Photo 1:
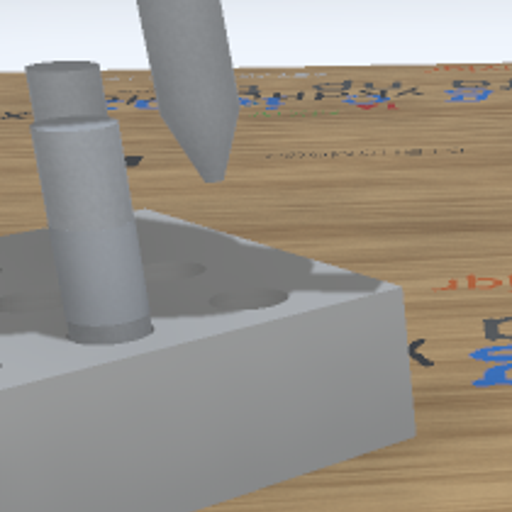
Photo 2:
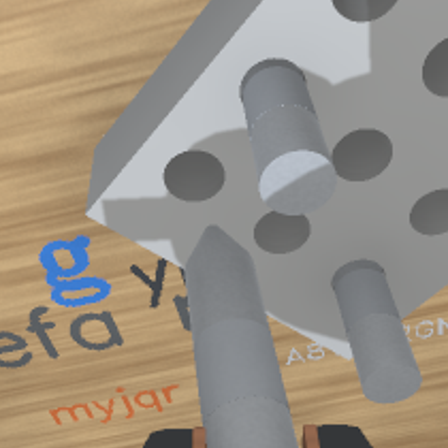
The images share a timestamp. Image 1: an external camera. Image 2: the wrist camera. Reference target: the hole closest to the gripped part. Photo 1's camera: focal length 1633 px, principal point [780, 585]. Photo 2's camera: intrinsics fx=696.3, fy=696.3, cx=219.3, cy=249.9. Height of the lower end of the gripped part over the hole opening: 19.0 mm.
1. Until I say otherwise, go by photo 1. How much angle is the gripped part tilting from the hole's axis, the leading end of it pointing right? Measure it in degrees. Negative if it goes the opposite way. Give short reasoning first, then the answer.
Leading end at [214, 180]
20 mm back along its center line: [187, 45]
If it were straight, that would be at [195, 45]
The difference has a component of 7.5 px left
At about 7.08 px/mm, that's 7.5 / 7.08 = 1.1 mm
Its tail end leans asin(1.1 / 20) = 3° that way, so its leading end points right
Final answer: 3
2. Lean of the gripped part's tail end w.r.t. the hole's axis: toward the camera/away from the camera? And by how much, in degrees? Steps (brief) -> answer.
If it were straight, the gripped part would be seen about 78° from end-on
It's seen about 79° from end-on
Its tail end leans 79 - 78 = 1° away from the camera, so its leading end points toward the camera
Final answer: 1° away
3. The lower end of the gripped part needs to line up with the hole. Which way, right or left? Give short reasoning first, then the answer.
Leading end at [214, 180], hole at [248, 298]
Gap along the axis ≈ 19.0 mm
Pushed straight in, it lands at [231, 300]
Its miss has a component of 18.0 px left
Scale that way ≈ 6.56 px/mm
Offset = 18.0 / 6.56 = 2.7 mm
Final answer: Right
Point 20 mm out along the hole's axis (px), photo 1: [231, 172]
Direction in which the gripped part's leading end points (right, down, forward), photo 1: [0.04, 0.90, 0.44]
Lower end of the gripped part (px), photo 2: [212, 231]
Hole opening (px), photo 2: [194, 176]
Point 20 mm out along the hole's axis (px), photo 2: [198, 239]
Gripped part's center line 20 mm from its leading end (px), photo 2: [226, 309]
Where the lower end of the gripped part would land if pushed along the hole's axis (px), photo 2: [207, 172]
